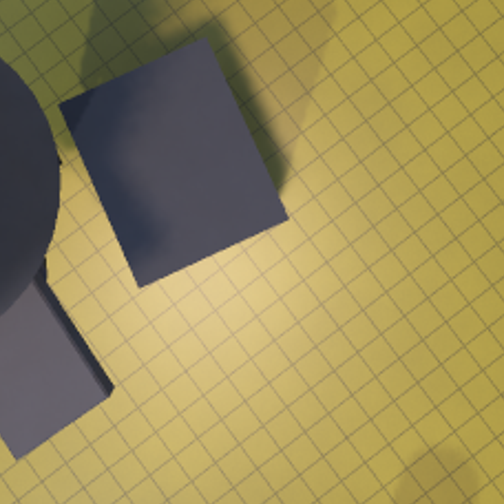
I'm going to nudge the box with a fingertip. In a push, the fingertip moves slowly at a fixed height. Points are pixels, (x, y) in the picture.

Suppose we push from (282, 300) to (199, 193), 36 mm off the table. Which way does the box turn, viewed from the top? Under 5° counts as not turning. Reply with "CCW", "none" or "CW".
none
